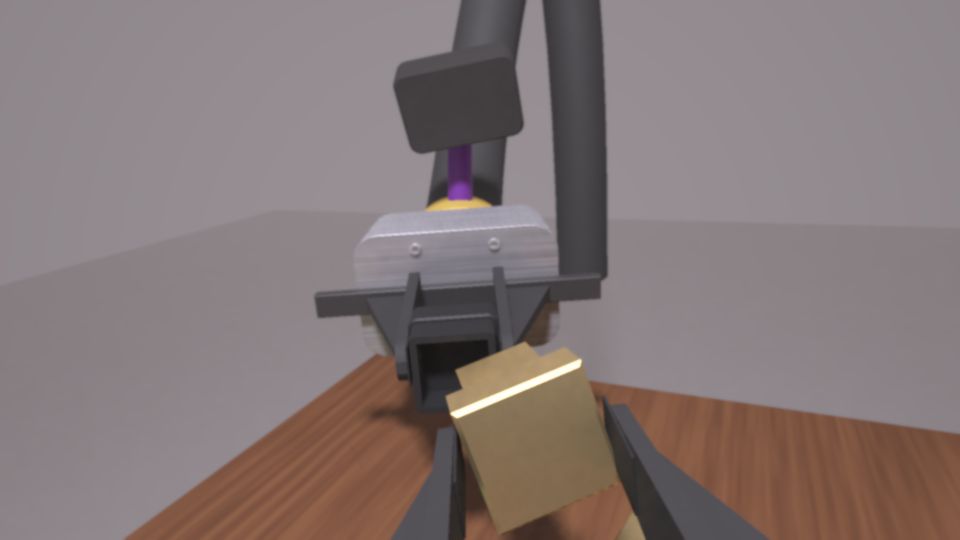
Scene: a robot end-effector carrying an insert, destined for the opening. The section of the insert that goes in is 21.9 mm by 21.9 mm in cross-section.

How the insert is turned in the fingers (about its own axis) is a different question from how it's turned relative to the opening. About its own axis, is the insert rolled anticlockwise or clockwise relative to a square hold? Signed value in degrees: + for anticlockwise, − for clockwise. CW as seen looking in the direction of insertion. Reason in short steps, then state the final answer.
Across its leading end, its midline runs from (468, 403) to (537, 375)
Square in the fingers, that would run from (466, 396) to (539, 382)
So it's rolled about 12° anticlockwise
Answer: 12
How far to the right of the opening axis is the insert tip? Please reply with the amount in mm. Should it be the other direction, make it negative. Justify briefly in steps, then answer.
Leading end at (503, 389), opening at (454, 374)
Gap along the axis ≈ 11.1 mm
Pushed straight in, it lands at (501, 372)
Its miss has a component of 46.4 px to the right
Scale that way ≈ 3.19 px/mm
Offset = 46.4 / 3.19 = 14.5 mm
Answer: 14.5
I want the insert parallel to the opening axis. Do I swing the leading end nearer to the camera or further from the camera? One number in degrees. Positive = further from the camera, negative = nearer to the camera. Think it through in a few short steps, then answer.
Leading end at (503, 389)
30 mm back along its center line: (526, 426)
If it were straight, that would be at (510, 448)
The difference has a component of 19.3 px nearer to the camera
At about 3.58 px/mm, that's 19.3 / 3.58 = 5.4 mm
Its back end leans asin(5.4 / 30) = 10° that way, so its leading end points further from the camera
Answer: -10
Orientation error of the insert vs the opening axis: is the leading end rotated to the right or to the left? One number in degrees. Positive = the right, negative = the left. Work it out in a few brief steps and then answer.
Leading end at (503, 389)
30 mm back along its center line: (526, 426)
If it were straight, that would be at (510, 448)
The difference has a component of 16.5 px to the right
At about 4.1 px/mm, that's 16.5 / 4.1 = 4.0 mm
Its back end leans asin(4.0 / 30) = 8° that way, so its leading end points to the left
Answer: -8
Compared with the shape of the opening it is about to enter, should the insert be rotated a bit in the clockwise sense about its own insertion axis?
Yes
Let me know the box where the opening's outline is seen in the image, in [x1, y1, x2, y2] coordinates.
[416, 339, 492, 408]
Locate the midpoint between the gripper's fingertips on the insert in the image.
(532, 431)
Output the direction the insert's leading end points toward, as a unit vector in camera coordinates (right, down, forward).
[-0.14, -0.11, 0.98]
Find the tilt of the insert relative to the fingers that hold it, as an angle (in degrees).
13 degrees
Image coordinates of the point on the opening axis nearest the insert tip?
(454, 391)
